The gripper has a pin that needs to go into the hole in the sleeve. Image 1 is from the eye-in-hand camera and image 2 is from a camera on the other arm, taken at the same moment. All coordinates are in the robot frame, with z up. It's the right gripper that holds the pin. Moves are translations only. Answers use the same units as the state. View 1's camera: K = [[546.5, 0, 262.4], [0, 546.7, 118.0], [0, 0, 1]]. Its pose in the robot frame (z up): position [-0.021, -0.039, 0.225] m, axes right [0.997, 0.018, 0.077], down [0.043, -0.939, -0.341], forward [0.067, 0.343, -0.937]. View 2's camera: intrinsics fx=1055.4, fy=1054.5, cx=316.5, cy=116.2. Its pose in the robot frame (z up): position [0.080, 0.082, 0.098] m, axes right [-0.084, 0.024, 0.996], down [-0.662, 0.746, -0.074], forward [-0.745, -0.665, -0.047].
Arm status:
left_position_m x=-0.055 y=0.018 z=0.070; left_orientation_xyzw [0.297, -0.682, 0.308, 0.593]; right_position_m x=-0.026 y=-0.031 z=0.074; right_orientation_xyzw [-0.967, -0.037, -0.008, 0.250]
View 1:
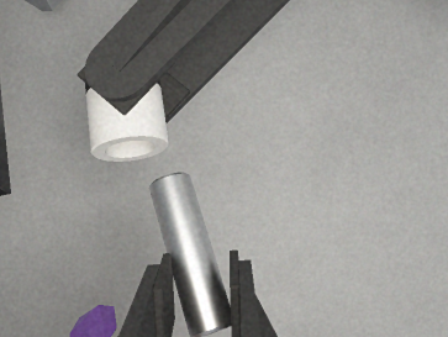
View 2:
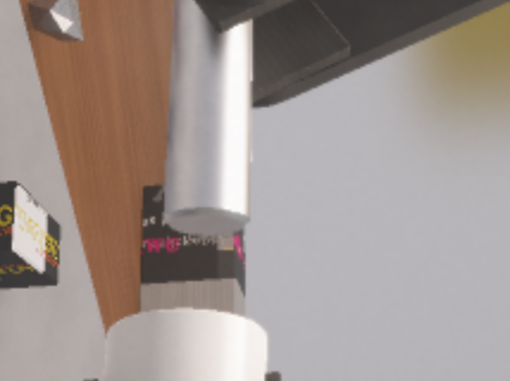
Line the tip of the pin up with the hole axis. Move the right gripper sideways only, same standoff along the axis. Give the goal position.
x=-0.036 y=-0.033 z=0.070
